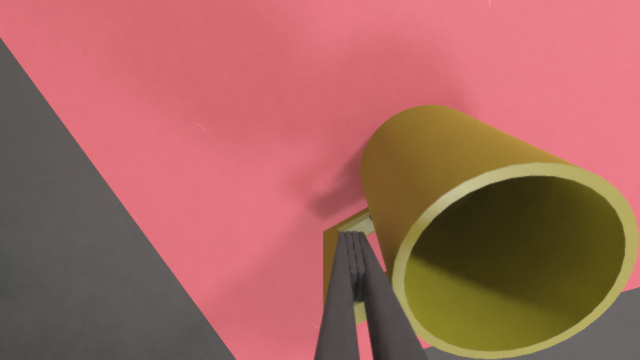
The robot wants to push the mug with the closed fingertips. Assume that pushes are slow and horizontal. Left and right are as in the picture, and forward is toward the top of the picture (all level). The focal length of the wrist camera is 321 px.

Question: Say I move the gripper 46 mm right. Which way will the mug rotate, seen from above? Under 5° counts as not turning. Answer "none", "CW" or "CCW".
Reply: none

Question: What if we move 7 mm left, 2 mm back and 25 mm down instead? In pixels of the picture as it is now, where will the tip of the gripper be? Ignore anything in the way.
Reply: (329, 216)
